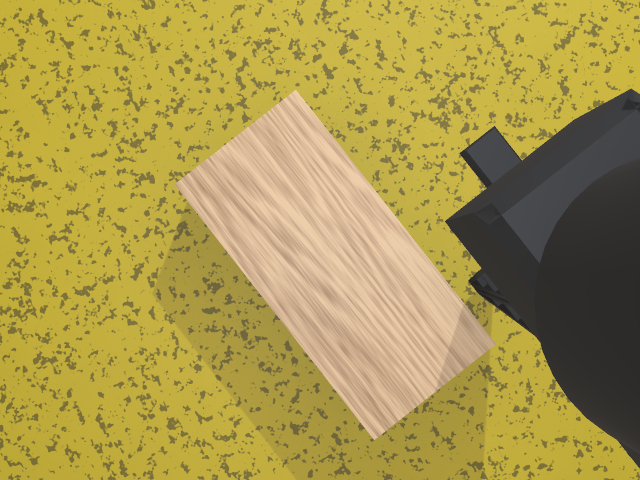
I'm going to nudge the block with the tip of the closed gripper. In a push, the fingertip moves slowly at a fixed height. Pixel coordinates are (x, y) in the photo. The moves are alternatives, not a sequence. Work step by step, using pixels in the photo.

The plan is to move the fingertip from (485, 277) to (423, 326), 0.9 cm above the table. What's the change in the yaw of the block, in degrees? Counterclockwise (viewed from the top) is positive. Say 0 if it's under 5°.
Center of mass: (333, 263)
Looking along the push, its line passes 4.3 cm left of the center of mass.
Pushing on the left turns it clockwise.
Answer: -16

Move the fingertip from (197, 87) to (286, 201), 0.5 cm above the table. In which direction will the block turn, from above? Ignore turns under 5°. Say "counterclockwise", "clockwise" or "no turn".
Center of mass: (333, 263)
Looking along the push, its line passes 0.1 cm left of the center of mass.
That leaves almost no lever to turn it.
Answer: no turn

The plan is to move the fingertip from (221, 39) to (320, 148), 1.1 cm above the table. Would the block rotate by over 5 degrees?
Center of mass: (333, 263)
Looking along the push, its line passes 2.8 cm left of the center of mass.
Pushing on the left turns it clockwise.
Answer: Yes
